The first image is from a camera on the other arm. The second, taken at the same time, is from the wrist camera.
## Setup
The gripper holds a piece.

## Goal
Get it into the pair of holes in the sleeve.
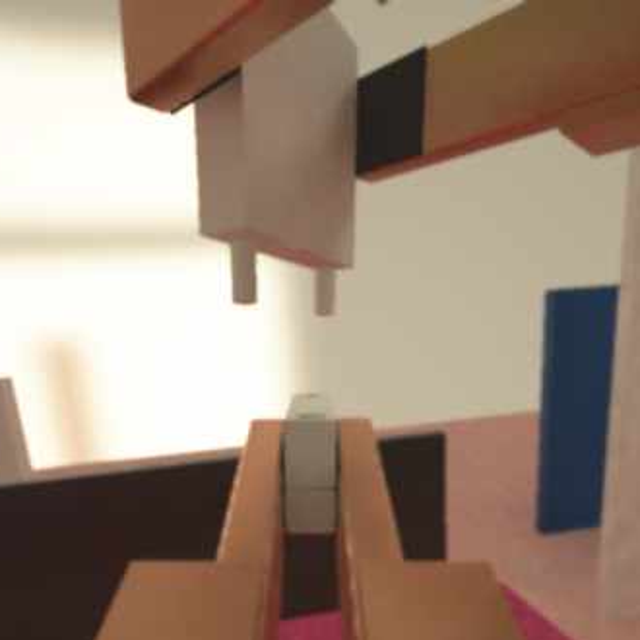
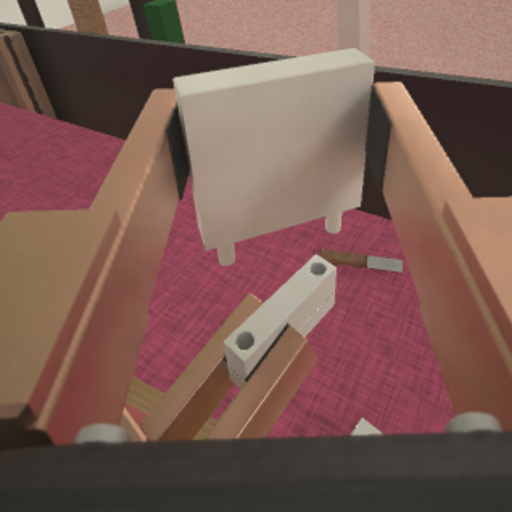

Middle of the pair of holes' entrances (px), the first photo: (310, 404)
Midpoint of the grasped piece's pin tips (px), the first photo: (290, 310)
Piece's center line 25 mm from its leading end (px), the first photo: (289, 201)
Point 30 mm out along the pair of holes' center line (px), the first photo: (310, 277)
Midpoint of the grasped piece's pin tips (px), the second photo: (282, 244)
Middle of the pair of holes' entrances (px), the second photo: (284, 301)
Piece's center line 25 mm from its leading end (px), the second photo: (280, 189)
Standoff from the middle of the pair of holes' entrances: 2.26 cm
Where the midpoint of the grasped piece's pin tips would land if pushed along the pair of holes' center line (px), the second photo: (283, 285)
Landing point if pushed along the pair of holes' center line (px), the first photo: (291, 401)
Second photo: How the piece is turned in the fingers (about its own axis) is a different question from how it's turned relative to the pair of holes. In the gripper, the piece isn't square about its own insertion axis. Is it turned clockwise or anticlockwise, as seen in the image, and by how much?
anticlockwise, 19.5°
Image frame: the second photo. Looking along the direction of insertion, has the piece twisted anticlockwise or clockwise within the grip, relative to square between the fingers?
anticlockwise
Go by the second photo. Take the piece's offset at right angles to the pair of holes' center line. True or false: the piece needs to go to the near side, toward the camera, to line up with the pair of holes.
True
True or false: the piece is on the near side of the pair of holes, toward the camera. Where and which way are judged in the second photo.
False
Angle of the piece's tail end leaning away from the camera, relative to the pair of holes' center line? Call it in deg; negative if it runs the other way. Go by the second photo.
0.5
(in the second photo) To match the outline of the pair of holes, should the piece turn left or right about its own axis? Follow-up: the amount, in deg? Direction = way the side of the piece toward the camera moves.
26.9° right
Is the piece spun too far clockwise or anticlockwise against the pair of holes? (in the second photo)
clockwise
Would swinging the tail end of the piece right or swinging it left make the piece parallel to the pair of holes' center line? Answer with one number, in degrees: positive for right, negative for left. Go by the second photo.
-0.5
